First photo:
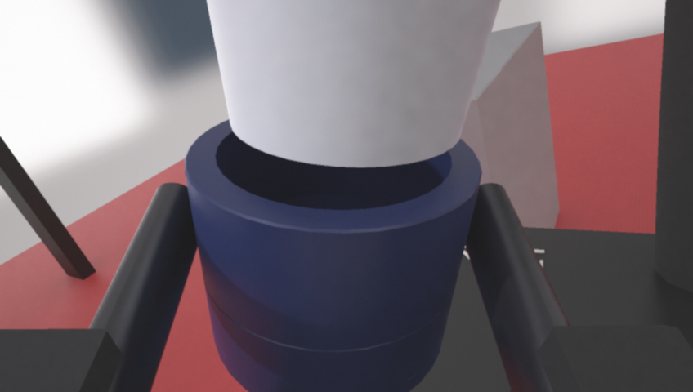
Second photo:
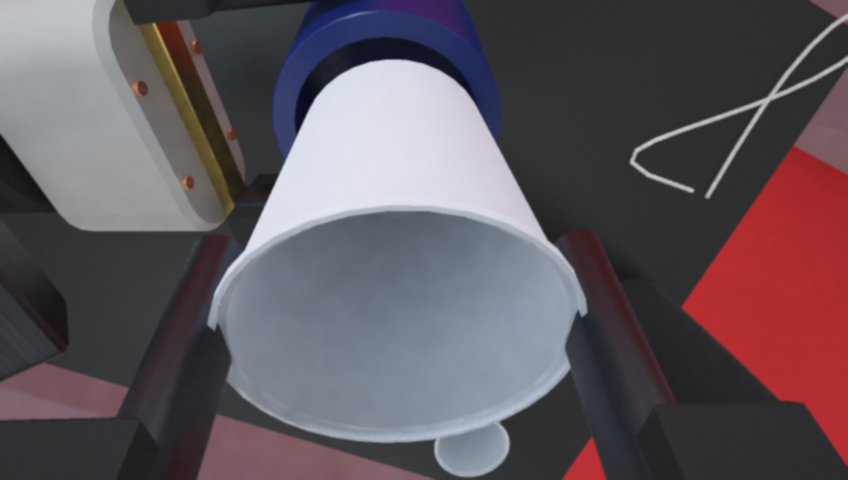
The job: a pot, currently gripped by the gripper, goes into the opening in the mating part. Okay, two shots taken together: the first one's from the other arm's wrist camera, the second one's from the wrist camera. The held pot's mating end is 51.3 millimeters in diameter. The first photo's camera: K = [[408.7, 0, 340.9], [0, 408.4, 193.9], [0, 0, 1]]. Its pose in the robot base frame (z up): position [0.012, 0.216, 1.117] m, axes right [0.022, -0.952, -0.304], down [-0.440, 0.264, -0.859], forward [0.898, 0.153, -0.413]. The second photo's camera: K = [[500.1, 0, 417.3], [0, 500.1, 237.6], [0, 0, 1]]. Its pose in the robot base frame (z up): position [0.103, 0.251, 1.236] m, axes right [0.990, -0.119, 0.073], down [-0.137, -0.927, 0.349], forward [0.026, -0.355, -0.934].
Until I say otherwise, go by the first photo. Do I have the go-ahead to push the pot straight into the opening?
No. Shift the pot 2.4 mm left and 1.7 mm to the near side. Then push it straight in.
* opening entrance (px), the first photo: [334, 148]
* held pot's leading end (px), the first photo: [346, 118]
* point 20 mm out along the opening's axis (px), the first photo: [337, 59]
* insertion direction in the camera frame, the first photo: [-0.04, 0.86, 0.51]
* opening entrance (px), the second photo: [387, 130]
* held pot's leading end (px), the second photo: [394, 148]
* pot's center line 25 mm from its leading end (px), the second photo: [396, 201]
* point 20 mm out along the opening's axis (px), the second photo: [386, 167]
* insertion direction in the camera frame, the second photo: [-0.04, -0.65, 0.76]
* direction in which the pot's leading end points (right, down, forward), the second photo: [-0.05, -0.66, 0.75]
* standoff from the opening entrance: 6.7 mm
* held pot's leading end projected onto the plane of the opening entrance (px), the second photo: [394, 136]
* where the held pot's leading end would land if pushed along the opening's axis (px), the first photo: [344, 145]
